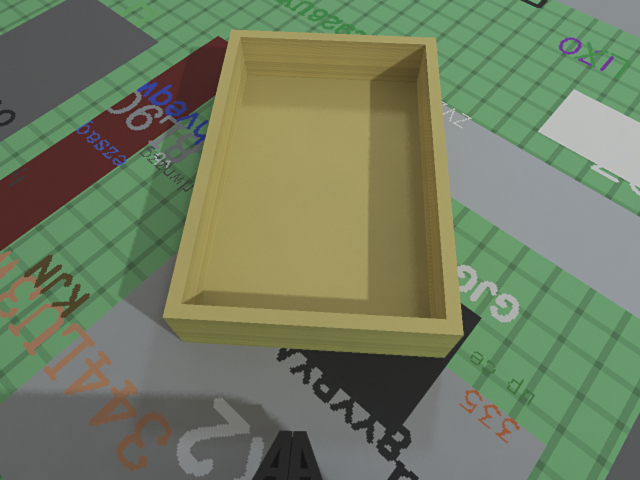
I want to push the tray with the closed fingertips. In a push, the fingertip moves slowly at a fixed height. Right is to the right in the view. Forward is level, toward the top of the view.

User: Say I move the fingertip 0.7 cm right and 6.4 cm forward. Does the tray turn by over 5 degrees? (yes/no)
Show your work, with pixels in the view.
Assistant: The push goes from [293, 450] to [321, 230].
In the view, it goes mostly up.
The center of mass is at [323, 179].
The push's line passes through the center of mass.
Pushing up, through the center of mass, slides it with almost no turn.
Answer: no

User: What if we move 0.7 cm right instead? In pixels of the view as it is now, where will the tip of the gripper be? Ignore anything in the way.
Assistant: [321, 450]
